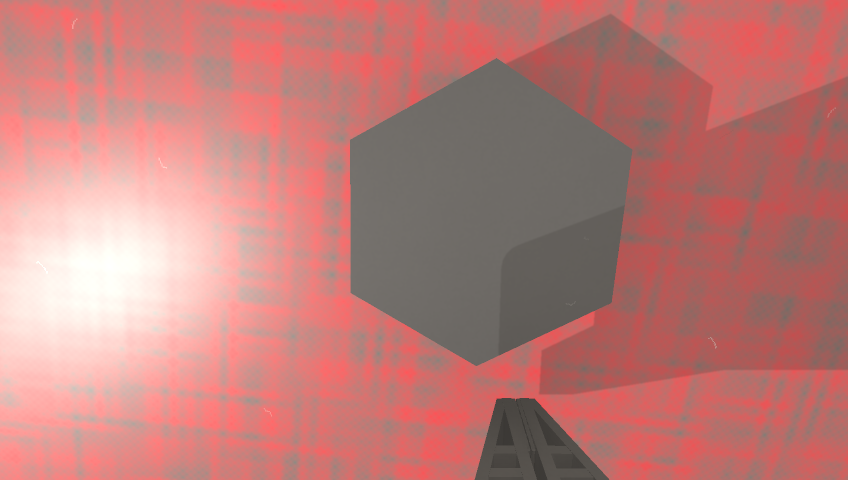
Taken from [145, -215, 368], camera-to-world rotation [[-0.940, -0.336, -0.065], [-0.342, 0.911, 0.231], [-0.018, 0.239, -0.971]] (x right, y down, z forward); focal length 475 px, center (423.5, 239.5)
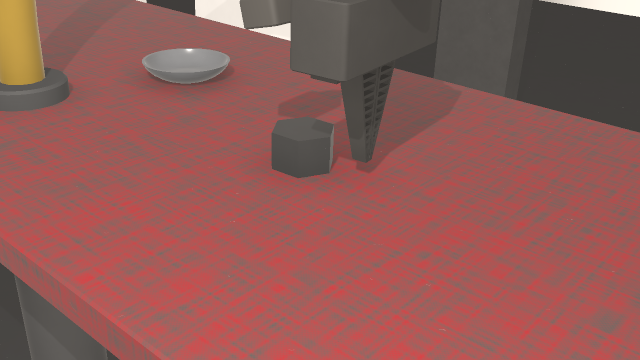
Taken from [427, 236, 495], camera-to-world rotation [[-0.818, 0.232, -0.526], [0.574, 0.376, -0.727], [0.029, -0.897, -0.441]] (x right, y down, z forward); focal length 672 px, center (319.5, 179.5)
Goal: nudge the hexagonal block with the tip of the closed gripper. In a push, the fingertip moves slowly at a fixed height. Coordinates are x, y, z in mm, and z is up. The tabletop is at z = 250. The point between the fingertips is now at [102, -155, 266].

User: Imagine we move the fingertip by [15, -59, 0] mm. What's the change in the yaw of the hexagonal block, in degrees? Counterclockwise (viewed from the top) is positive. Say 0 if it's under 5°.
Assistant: 31

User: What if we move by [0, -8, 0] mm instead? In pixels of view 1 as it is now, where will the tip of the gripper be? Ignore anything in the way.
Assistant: [526, 396]
